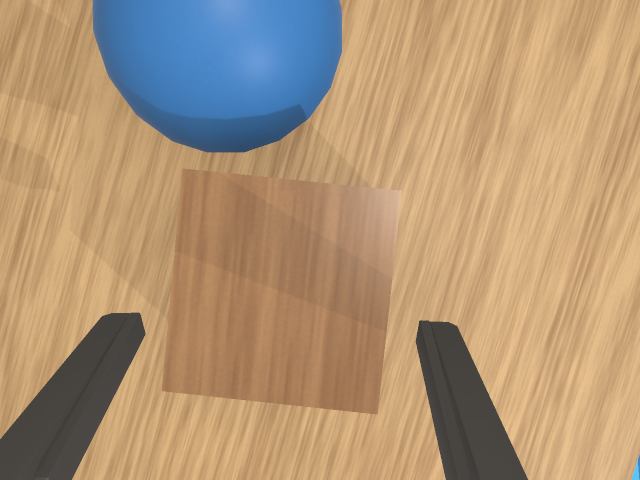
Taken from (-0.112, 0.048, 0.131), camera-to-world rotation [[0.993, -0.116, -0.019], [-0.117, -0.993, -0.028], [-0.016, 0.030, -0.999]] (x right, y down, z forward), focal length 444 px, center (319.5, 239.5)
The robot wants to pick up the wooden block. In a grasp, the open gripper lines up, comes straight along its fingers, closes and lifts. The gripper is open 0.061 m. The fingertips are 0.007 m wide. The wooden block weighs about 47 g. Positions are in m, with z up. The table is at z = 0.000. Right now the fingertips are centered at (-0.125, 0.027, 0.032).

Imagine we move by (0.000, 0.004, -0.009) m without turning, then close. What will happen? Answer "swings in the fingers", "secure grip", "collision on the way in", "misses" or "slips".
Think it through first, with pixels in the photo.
Open fingertips: (158, 296) and (408, 303)
Their height above the table: 0.023 m
Way in: clear.
The fingers overlap it by 0.013 m from their tips.
Width at the pads: 0.049 m
Once gripped, the pads press on it about 5° from head-on.
Weight: about 47 g
Center of mass: (287, 282)
The pads can hold that.
Answer: secure grip
